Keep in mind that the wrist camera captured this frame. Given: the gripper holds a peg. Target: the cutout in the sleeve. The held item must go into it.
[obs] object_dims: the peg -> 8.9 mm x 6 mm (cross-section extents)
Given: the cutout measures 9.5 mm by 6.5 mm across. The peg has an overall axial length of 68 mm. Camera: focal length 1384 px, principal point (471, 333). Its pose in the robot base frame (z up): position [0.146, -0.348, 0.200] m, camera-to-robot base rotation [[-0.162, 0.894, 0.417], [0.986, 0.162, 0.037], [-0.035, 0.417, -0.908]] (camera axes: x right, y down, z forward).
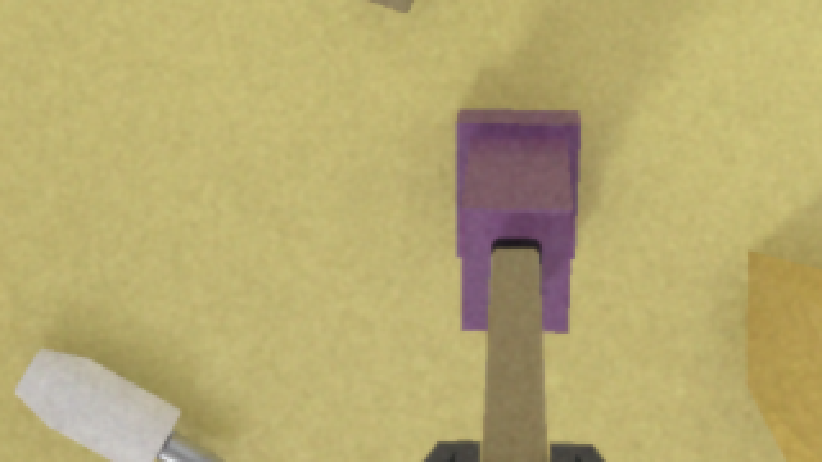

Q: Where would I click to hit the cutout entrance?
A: (516, 273)

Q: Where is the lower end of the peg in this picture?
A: (514, 280)

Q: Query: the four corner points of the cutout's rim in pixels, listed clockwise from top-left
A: (490, 237), (543, 238), (541, 308), (489, 307)

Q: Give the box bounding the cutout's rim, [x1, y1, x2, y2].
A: [489, 237, 543, 308]

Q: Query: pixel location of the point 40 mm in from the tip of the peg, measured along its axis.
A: (514, 437)

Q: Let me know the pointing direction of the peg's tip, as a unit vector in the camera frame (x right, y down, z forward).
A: [0.03, -0.42, 0.91]

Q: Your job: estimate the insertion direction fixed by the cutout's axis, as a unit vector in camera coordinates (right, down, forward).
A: [0.03, -0.42, 0.91]

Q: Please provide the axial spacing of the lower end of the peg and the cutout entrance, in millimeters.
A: 2.7 mm

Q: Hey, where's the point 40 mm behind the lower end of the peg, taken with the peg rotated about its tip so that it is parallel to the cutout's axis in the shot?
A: (512, 437)

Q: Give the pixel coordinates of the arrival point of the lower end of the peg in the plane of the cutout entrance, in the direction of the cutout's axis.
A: (515, 272)

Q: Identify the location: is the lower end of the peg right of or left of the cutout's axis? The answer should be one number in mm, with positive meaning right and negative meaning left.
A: -0.1

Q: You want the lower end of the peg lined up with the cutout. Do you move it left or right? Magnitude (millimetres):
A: Right, 0.1 mm

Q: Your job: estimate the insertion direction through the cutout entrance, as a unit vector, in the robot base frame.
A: [0.00, 0.00, -1.00]

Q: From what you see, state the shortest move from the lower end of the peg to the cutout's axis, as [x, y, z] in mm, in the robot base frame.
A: [0.1, 0.1, 0.0]

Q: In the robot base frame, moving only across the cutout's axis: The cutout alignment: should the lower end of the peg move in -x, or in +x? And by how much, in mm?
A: +x, 0.1 mm
